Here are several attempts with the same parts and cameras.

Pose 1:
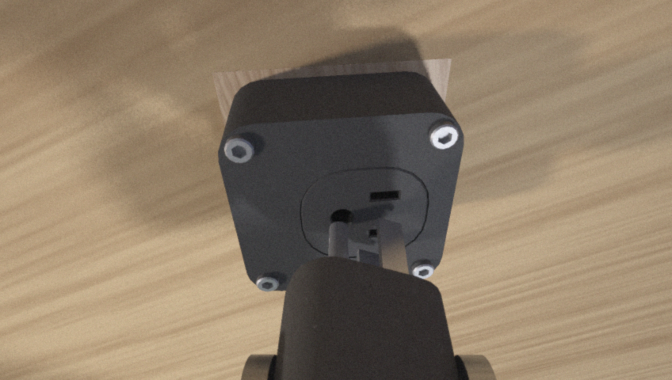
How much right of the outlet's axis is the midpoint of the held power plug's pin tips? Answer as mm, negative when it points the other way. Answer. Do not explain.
-2
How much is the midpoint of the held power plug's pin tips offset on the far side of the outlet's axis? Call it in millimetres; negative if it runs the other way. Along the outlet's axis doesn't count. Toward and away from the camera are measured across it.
3
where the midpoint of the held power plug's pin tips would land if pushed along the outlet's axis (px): [358, 225]

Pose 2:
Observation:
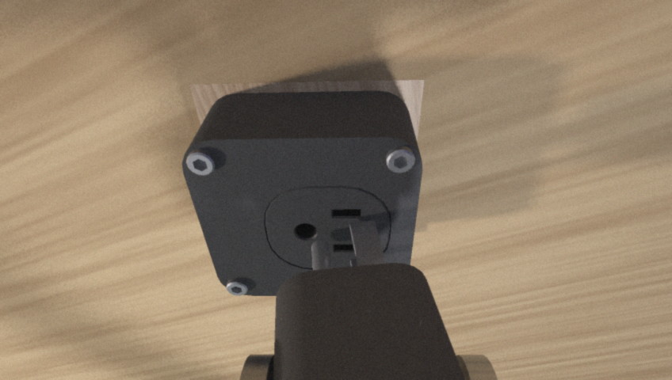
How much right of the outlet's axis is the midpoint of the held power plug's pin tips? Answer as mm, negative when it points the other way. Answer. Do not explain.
4
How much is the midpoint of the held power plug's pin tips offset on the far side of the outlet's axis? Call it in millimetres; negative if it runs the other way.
2
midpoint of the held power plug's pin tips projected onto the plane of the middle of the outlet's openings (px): [342, 238]

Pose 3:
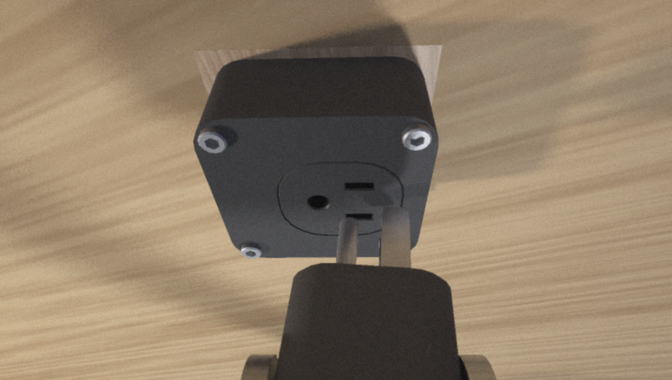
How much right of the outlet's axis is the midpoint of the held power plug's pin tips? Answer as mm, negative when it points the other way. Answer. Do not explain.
8
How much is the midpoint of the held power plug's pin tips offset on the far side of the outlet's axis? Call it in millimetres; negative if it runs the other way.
-1
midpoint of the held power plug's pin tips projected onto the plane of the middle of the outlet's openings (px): [371, 199]

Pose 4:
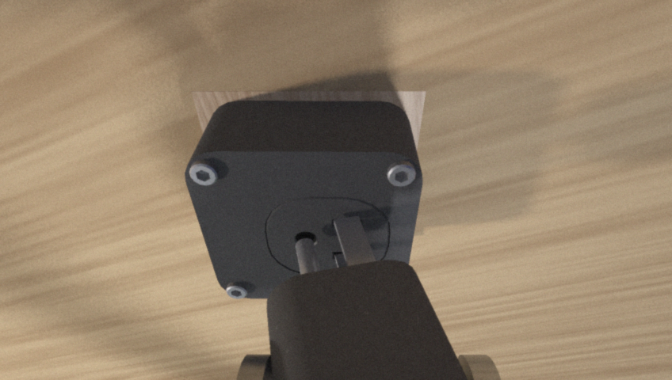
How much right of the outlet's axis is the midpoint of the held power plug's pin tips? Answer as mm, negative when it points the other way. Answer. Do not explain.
0
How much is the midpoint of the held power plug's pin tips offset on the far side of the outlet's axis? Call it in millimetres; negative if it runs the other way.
-2
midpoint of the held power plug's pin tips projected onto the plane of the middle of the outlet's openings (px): [327, 233]

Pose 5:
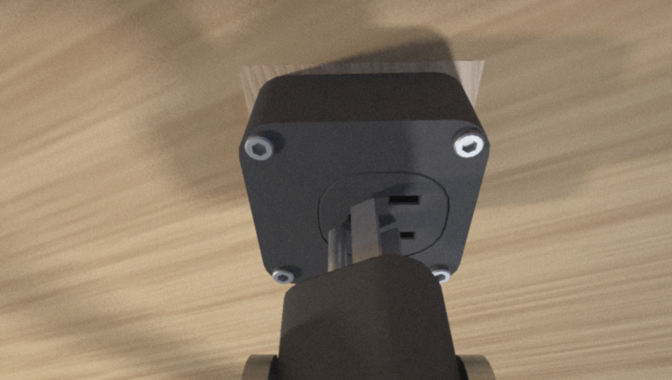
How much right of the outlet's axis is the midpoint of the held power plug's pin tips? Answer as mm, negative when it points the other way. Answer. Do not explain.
-6
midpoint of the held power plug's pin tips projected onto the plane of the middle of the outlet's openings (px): [357, 218]

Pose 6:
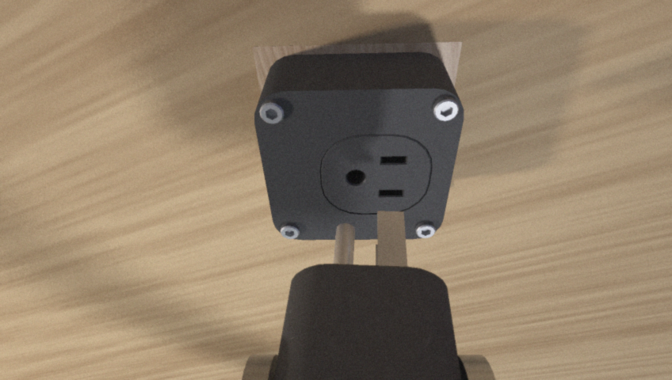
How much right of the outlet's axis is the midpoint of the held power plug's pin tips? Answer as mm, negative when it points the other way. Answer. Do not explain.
-3
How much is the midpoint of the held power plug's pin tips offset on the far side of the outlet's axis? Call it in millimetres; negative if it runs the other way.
-2
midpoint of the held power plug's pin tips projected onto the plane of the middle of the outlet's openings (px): [365, 174]

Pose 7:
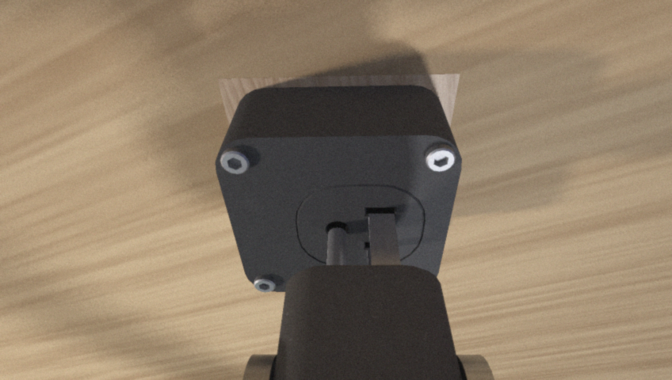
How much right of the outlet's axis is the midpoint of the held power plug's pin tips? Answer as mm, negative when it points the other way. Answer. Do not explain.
0
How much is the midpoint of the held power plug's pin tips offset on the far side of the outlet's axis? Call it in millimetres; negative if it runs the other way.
0
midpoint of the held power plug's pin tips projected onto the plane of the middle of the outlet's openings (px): [359, 229]

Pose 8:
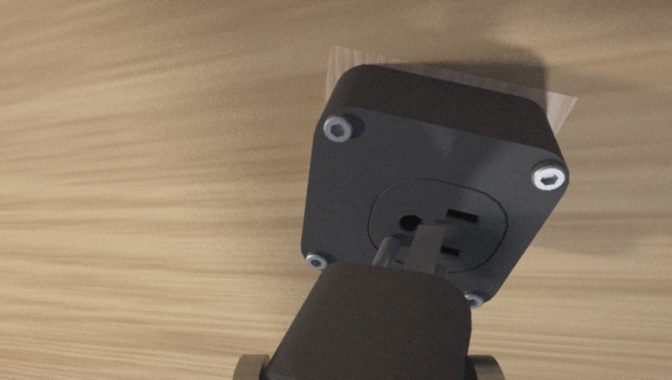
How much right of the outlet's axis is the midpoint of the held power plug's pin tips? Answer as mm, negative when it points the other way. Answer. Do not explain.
-5
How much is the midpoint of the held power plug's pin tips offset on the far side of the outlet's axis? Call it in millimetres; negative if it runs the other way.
4
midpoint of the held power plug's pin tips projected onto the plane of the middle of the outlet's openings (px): [414, 238]
